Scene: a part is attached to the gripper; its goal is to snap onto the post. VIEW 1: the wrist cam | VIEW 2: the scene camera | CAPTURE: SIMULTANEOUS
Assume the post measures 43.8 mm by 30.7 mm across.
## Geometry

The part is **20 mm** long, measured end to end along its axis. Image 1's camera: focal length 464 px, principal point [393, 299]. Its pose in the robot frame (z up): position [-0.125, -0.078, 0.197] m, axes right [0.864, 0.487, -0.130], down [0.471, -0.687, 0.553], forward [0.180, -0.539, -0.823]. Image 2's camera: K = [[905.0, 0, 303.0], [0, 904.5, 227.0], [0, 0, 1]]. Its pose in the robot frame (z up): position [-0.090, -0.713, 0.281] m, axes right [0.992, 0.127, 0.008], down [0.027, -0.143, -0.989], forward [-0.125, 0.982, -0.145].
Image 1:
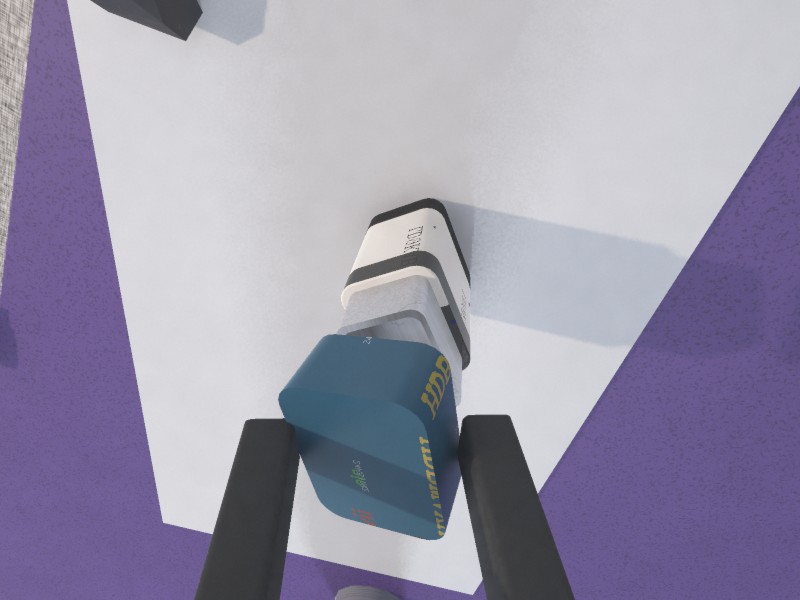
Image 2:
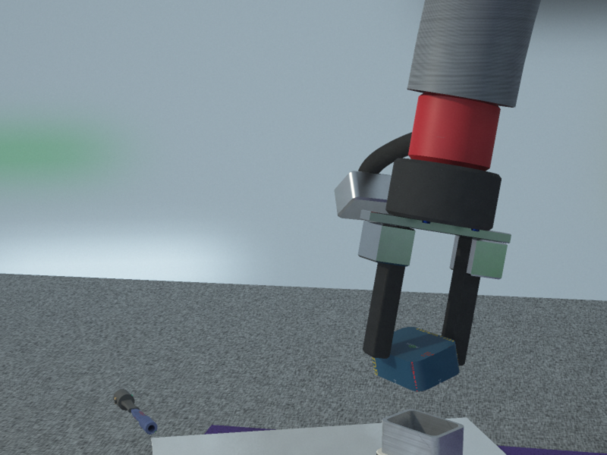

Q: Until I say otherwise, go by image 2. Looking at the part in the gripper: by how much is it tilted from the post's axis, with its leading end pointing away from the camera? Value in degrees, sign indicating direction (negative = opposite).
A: 8
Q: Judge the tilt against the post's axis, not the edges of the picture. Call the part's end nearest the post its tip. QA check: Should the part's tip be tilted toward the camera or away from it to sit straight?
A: The tip should be tilted 8° toward the camera.
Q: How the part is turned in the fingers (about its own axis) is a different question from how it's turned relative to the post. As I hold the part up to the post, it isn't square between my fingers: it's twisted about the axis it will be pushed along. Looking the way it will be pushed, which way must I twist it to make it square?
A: Clockwise
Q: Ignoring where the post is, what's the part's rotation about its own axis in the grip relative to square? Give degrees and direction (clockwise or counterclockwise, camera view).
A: 12° counterclockwise
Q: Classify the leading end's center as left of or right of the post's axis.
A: left
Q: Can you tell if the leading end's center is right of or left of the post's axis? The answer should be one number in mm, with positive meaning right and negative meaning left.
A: -4.7
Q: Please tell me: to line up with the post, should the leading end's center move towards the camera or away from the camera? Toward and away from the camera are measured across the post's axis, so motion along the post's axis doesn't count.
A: towards
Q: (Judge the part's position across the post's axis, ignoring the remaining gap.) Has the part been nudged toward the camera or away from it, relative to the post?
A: Away from it
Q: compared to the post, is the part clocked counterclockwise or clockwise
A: clockwise
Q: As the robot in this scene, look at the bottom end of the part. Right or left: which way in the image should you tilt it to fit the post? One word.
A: left
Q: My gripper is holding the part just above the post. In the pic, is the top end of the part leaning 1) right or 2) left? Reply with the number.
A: 2
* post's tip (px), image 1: [400, 369]
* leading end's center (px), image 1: [392, 409]
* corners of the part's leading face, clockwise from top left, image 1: [312, 331], [447, 344], [466, 480], [353, 456]
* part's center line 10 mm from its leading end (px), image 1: [379, 437]
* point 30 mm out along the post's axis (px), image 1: [387, 441]
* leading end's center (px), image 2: [416, 372]
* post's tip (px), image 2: [422, 422]
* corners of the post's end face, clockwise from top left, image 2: [379, 419], [410, 407], [466, 425], [436, 438]
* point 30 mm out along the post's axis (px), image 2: [424, 375]
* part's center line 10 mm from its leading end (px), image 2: [413, 357]
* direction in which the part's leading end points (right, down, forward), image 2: [0.19, 0.95, 0.25]
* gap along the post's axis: 28.5 mm
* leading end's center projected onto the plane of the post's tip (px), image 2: [415, 416]
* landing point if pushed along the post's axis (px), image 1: [404, 342]
